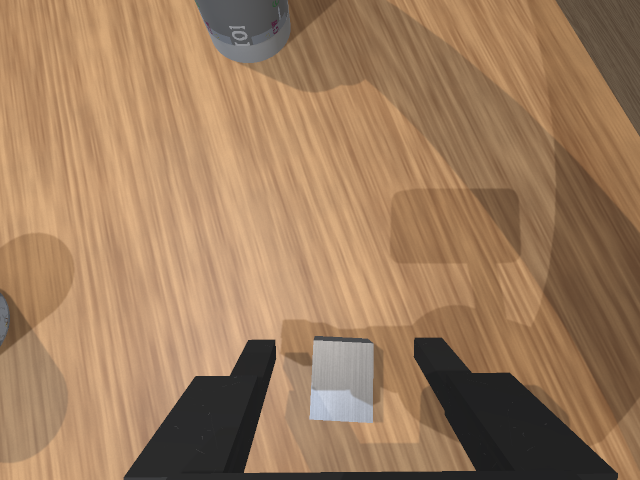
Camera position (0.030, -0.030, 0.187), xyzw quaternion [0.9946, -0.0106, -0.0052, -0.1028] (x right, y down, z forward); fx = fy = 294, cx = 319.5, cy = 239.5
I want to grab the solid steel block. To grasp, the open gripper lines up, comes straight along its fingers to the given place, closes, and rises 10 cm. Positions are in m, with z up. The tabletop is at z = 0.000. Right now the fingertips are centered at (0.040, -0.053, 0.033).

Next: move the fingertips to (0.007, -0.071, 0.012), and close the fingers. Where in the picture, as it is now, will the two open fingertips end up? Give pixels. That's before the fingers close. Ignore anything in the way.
(222, 377) and (345, 375)

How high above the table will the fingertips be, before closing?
0.012 m

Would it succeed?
No

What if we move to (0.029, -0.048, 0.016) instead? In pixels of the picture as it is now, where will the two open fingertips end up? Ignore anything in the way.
(260, 333) and (382, 332)

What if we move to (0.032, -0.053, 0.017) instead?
(266, 343) and (390, 342)
